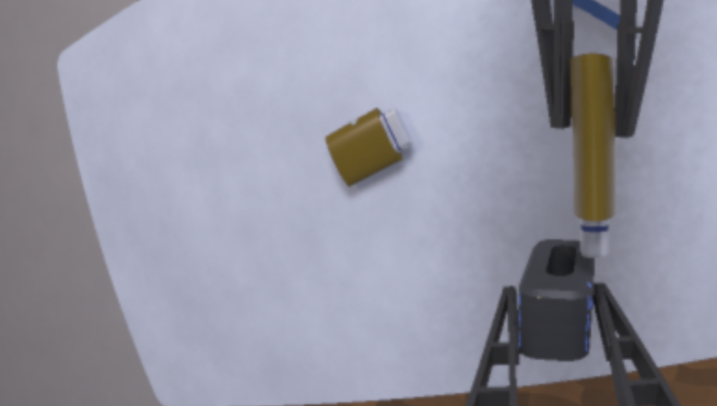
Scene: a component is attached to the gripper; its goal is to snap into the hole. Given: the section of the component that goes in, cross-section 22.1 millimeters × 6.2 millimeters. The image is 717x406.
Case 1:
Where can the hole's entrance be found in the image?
[562, 259]
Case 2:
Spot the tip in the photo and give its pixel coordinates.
[594, 247]
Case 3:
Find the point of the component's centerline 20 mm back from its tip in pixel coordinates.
[594, 162]
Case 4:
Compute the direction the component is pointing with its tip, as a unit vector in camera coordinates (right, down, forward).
[0.04, 0.98, 0.18]
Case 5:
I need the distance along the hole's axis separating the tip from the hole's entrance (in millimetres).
4
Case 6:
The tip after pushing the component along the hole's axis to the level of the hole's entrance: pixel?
[594, 261]
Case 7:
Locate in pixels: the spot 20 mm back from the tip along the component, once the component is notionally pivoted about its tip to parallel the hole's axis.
[597, 163]
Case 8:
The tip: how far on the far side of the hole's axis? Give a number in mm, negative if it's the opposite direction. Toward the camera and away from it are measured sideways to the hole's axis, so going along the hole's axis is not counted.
-1
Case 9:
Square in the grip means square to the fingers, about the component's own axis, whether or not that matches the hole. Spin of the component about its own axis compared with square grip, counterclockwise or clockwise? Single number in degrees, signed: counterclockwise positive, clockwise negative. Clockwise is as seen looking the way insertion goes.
25
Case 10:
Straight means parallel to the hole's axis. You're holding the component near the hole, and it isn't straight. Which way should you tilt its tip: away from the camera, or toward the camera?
away
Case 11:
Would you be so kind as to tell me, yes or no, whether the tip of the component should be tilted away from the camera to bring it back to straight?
Yes
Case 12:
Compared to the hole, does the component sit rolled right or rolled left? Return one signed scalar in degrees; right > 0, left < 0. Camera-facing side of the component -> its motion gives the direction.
1
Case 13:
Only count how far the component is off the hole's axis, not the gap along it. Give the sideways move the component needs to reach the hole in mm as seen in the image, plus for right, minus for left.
-8 mm
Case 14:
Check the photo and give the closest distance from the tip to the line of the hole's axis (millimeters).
8
